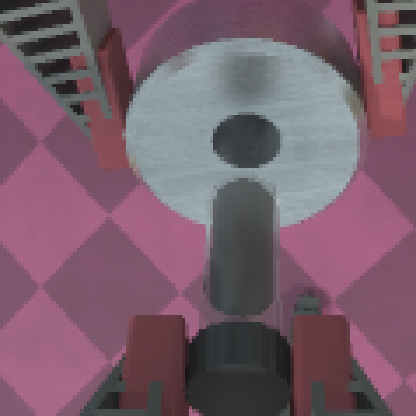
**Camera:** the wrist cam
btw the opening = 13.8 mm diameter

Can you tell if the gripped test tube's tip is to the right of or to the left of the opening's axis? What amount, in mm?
0.2 mm left

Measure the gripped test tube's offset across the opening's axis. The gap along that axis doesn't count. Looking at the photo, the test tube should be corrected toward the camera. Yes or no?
No

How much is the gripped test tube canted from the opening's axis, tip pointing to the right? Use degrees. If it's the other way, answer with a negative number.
0

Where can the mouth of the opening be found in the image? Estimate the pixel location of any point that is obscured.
[246, 141]

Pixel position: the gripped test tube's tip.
[243, 196]

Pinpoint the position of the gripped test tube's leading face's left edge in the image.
[212, 195]

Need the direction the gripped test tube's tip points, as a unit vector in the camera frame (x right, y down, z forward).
[0.01, -0.79, 0.61]

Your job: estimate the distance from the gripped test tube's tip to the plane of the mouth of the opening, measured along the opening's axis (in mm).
19.0

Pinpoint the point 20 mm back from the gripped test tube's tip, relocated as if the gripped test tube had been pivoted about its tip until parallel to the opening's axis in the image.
[241, 277]

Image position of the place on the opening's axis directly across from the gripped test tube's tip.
[244, 204]

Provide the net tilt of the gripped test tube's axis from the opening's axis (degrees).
0
